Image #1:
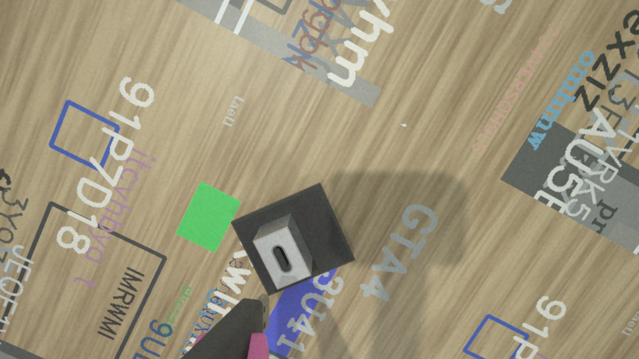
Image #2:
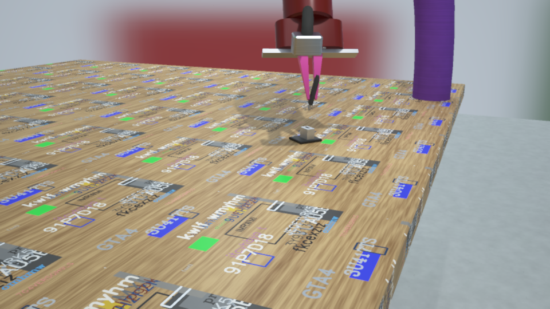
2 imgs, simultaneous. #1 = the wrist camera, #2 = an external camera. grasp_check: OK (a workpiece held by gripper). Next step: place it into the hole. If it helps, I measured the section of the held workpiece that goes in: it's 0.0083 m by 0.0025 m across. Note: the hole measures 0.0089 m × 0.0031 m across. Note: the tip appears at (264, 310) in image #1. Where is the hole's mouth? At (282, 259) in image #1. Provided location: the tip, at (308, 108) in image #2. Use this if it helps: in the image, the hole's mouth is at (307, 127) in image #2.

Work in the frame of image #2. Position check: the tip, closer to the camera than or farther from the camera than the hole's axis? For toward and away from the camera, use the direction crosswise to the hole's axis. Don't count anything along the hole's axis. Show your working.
Image #2: tip at (308, 108), hole at (307, 127)
Image #1: tip at (264, 310), hole at (282, 259)
Let g be the gap along the axis, d the offset away from image #2's camera, and s the offset to the right in image #2
s ≈ 1.1 mm
In image #2 it looks 24.9 mm out along the axis: 0.97 g + 0.23 d = 24.9
In image #1 it looks 12.2 mm out along the axis: 0.42 g + 0.9 d + 0.08 s = 12.2
Solving: g = 25.3 mm, d = 1.7 mm
Answer: Farther
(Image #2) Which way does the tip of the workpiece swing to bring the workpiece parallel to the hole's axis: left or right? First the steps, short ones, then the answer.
Tip at (308, 108)
30 mm back along its center line: (314, 87)
If it were straight, that would be at (309, 86)
The difference has a component of 5.2 px right
At about 0.76 px/mm, that's 5.2 / 0.76 = 6.8 mm
Its tail end leans asin(6.8 / 30) = 13° that way, so its tip points left
Answer: Right
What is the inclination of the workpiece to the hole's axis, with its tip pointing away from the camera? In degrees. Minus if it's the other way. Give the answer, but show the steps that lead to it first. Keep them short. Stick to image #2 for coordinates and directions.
If it were straight, the workpiece would be seen about 79° from end-on
It's seen about 75° from end-on
Its tail end leans 79 - 75 = 4° closer to the camera, so its tip points farther from the camera
Answer: 4
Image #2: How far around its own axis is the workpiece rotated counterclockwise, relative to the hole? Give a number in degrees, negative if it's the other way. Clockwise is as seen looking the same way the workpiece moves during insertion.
-24
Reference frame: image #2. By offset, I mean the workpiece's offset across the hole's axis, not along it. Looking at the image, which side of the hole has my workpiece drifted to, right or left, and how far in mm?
Right, 1.1 mm
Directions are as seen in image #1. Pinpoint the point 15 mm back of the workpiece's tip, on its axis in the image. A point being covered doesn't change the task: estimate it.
(235, 345)
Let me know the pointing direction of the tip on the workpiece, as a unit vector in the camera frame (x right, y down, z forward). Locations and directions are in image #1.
[0.21, -0.07, 0.97]
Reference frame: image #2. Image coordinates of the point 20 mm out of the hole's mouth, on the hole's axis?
(307, 113)
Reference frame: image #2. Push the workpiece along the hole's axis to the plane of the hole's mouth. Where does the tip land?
(308, 127)
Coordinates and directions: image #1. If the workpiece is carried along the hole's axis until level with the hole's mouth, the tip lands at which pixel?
(277, 263)
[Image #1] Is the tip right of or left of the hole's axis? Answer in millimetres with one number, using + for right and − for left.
-1.0
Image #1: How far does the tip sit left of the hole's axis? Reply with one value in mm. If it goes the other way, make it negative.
1.0
